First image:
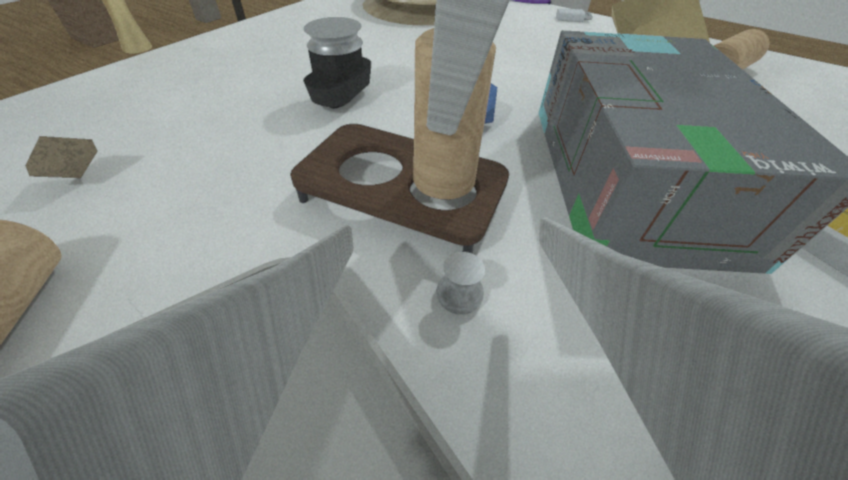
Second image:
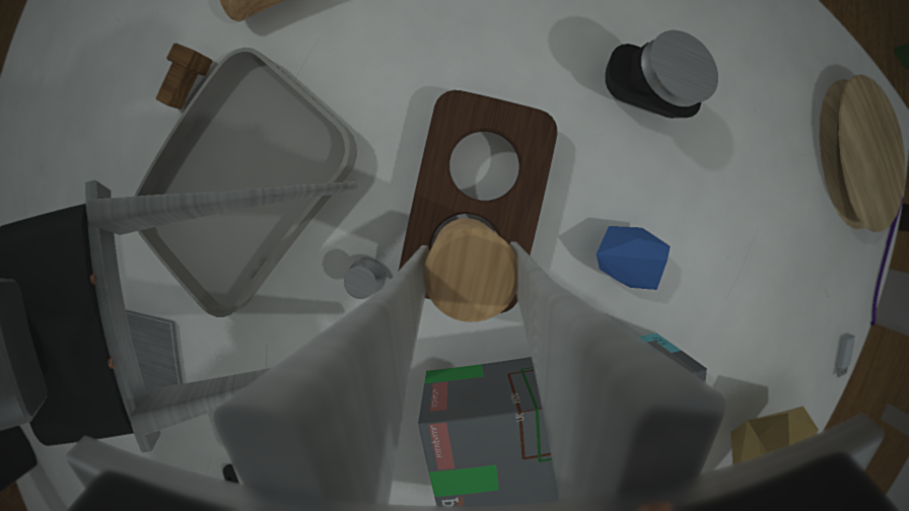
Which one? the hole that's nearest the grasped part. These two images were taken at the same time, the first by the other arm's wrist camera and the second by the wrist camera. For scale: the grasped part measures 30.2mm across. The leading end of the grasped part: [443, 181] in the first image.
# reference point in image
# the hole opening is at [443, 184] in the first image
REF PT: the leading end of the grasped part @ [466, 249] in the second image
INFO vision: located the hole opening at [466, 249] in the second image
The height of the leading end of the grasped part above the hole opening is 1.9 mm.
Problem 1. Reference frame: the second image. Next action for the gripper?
It's lined up and straight, so slide it straight in.
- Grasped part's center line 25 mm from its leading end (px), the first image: [447, 138]
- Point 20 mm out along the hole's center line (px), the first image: [446, 150]
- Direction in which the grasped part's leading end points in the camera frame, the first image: [-0.04, 0.68, 0.73]
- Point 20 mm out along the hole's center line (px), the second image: [467, 255]
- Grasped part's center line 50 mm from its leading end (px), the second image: [470, 267]
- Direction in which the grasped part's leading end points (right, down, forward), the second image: [0.00, -0.14, 0.99]
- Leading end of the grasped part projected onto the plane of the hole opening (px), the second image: [465, 249]
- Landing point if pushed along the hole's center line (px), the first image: [443, 184]
